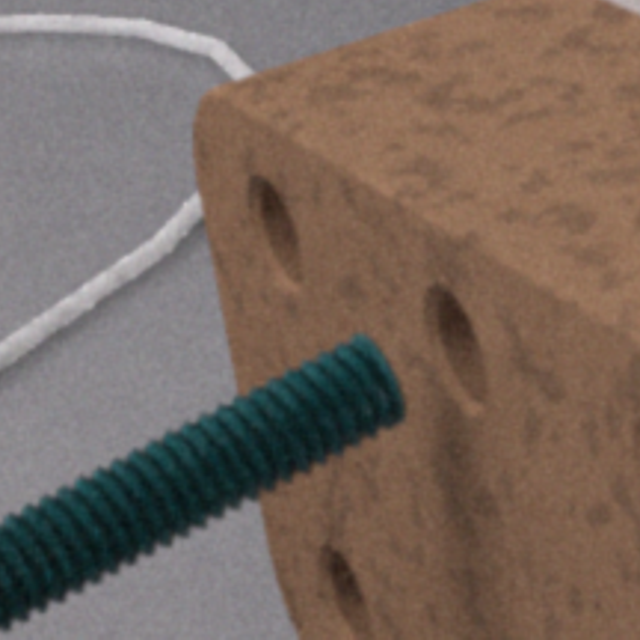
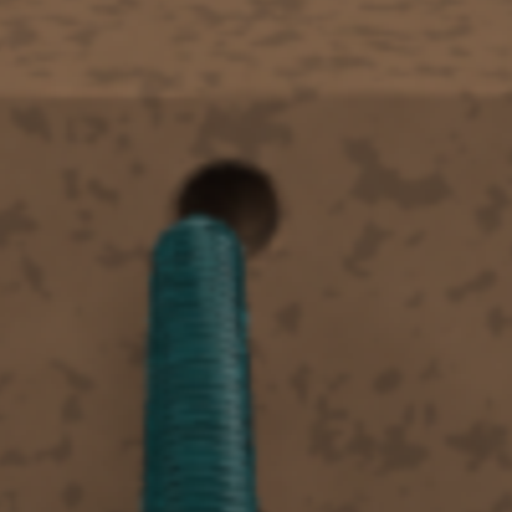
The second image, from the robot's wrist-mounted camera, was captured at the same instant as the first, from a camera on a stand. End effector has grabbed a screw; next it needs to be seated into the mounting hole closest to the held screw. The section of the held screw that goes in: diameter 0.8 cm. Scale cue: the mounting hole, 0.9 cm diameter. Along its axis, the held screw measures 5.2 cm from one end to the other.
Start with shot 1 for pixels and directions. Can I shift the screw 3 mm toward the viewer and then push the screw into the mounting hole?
No. Swing the screw's rear end 7 degrees toward the top of the picture and 3 degrees toward the viewer, pivoting on its leading end. Then make that move, and push it straight in.
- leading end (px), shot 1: (382, 377)
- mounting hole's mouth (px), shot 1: (455, 350)
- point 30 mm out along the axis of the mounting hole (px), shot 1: (93, 482)
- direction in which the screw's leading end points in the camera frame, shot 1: [0.81, -0.39, 0.43]
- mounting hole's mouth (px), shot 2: (227, 218)
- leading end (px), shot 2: (197, 256)
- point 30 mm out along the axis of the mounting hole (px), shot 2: (236, 389)
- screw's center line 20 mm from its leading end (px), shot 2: (198, 403)
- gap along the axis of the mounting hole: 5 mm
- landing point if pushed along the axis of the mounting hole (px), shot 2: (197, 231)
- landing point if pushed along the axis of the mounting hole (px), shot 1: (442, 355)
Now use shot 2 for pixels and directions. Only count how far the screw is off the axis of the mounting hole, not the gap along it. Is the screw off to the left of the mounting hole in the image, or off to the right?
It's off to the left.
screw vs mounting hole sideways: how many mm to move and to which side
3 mm, right
